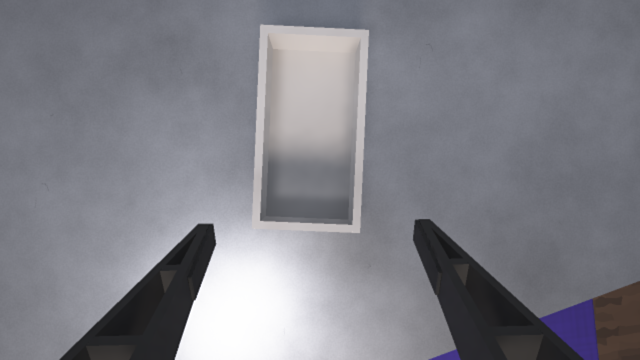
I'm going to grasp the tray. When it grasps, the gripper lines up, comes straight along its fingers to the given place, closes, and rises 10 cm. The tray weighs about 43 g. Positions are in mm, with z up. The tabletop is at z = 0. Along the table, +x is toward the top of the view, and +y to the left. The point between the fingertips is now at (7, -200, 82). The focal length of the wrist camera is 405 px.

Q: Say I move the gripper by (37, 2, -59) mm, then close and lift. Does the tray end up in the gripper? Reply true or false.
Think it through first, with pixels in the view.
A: Open fingertips: (238, 146) and (382, 143)
Their height above the table: 23 mm
Way in: clear.
The fingers overlap it by 8 mm from their tips.
Width at the pads: 55 mm
Once gripped, the pads press on it head-on.
Weight: about 43 g
Center of mass: (310, 133)
The pads can hold that.
Answer: true
